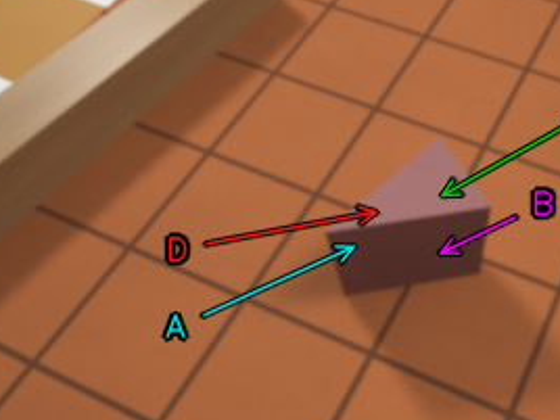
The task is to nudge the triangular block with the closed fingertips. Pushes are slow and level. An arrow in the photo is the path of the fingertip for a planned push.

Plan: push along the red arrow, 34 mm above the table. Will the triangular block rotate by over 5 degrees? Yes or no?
Yes
